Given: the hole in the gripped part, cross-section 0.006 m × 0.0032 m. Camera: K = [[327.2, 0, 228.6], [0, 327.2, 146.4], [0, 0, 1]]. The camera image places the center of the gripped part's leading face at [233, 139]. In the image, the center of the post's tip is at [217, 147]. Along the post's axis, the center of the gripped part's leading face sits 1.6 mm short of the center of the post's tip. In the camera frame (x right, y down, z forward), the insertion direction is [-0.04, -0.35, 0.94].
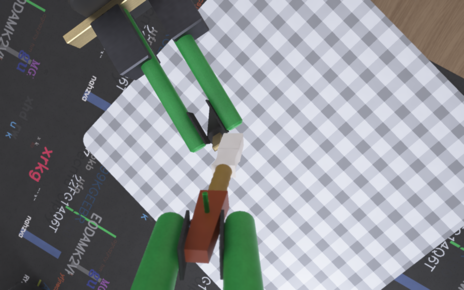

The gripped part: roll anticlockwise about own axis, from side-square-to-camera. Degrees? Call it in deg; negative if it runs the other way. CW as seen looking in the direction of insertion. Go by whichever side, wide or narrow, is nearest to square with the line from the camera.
19
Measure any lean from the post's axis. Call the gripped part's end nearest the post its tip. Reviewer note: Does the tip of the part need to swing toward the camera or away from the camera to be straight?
The tip needs to swing 7° away from the camera.
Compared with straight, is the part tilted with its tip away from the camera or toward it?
It's tilted with its tip toward the camera.
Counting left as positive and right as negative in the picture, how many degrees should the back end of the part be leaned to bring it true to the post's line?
-11°
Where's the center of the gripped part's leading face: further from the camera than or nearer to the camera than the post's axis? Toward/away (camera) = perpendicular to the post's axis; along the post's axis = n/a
nearer
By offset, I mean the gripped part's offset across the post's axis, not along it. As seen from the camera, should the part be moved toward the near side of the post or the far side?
far
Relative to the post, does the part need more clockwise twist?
No.
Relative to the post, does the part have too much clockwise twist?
Yes.
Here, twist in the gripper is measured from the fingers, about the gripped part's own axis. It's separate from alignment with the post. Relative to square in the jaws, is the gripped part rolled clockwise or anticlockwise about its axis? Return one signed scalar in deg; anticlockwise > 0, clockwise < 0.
3
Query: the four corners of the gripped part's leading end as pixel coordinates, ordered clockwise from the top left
[223, 132], [243, 132], [243, 146], [224, 146]
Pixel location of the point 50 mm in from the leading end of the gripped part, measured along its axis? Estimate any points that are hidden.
[216, 191]
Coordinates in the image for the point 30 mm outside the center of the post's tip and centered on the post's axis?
[217, 169]
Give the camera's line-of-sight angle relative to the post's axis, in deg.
21°
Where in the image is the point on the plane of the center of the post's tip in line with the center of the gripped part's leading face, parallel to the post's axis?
[233, 138]
